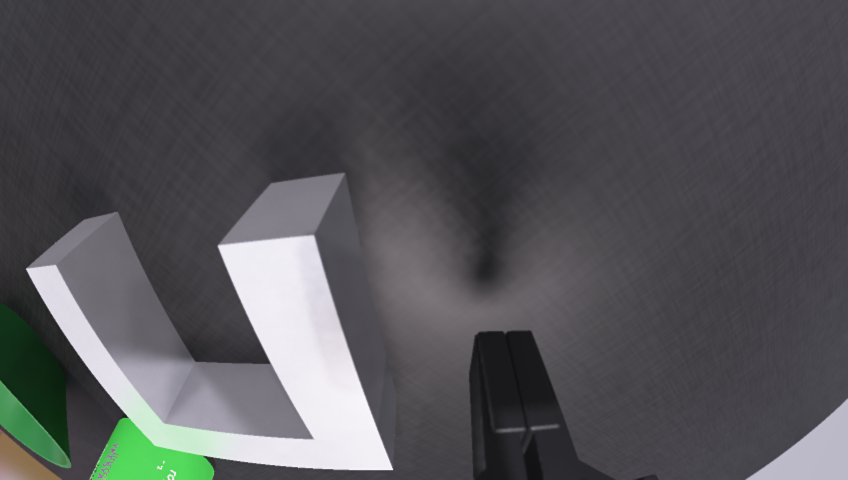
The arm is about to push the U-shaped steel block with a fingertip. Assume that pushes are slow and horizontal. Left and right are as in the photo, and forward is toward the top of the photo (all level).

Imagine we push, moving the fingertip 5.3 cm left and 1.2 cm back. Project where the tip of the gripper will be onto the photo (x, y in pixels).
(318, 380)

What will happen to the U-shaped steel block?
It slides along with almost no turn.

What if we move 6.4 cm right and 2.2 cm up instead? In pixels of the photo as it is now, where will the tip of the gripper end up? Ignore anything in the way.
(715, 388)

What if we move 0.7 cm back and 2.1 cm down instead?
(487, 323)
